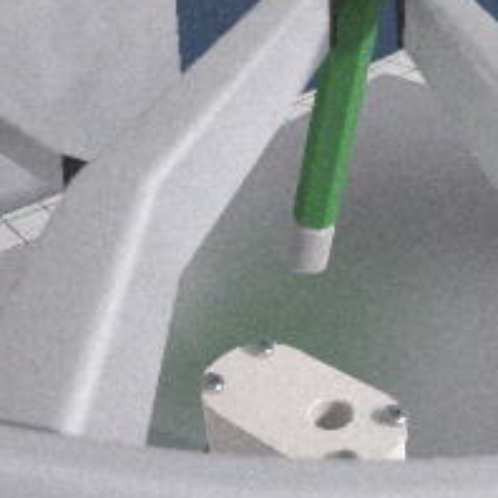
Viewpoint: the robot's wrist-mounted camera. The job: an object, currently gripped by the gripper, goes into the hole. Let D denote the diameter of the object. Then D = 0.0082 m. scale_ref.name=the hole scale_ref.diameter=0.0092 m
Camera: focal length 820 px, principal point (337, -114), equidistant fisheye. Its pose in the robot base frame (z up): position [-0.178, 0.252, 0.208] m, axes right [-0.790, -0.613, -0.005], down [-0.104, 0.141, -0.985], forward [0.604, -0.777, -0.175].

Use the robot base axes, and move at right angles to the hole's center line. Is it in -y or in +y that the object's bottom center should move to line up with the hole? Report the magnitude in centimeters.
-y, 0.2 cm
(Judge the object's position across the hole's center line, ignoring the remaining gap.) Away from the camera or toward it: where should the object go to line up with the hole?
Toward it
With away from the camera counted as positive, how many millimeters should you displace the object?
-1 mm
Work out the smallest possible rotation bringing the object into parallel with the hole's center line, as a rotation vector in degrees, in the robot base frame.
[-6, 8, 0]
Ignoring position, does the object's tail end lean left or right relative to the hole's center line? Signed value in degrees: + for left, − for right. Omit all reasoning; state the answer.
-10
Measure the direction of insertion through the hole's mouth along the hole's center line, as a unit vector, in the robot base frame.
[0.00, 0.00, -1.00]
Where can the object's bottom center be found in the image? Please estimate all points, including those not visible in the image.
(304, 264)
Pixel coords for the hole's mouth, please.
(330, 413)
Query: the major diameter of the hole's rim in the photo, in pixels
43 px
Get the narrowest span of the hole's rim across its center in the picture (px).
29 px
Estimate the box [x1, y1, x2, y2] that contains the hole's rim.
[309, 398, 352, 428]
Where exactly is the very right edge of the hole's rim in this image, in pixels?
(352, 412)
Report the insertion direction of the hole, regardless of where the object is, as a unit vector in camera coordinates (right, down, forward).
[0.00, 0.98, 0.18]
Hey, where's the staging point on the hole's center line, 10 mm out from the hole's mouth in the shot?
(330, 382)
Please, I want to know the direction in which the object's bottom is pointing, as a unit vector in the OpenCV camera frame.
[-0.18, 0.97, 0.17]
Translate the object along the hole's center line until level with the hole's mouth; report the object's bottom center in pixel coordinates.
(309, 409)
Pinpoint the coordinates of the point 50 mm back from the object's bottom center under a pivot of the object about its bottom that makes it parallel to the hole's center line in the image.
(298, 20)
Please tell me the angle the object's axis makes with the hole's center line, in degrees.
10 degrees
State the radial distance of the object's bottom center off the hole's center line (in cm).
0.5 cm
